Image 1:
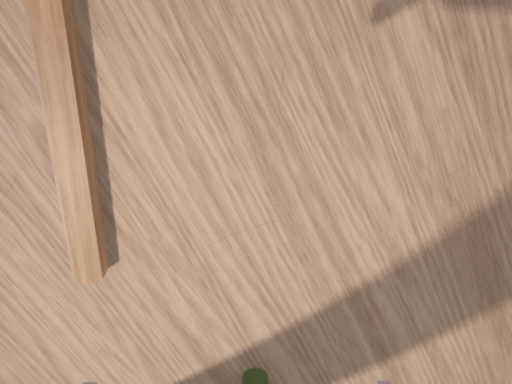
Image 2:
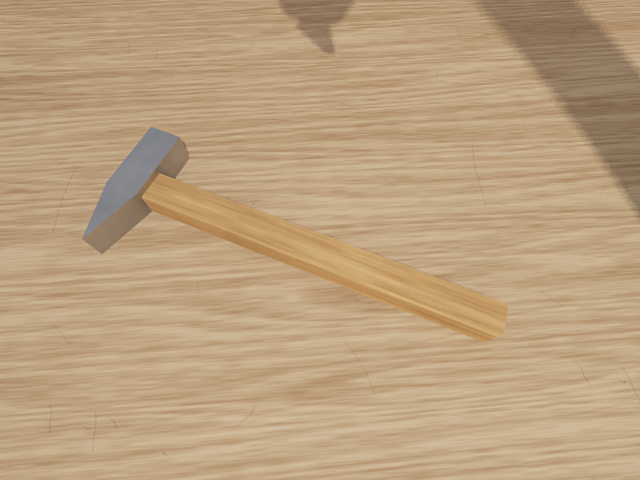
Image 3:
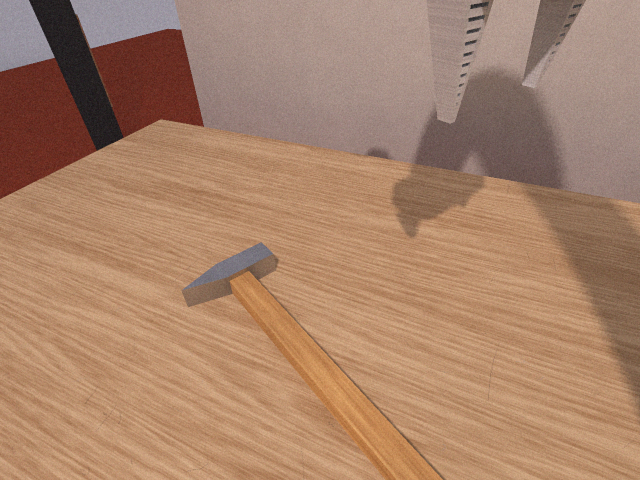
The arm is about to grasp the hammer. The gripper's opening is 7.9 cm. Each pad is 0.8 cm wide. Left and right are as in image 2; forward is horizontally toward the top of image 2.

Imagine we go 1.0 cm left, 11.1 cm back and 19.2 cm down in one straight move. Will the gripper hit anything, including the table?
No.
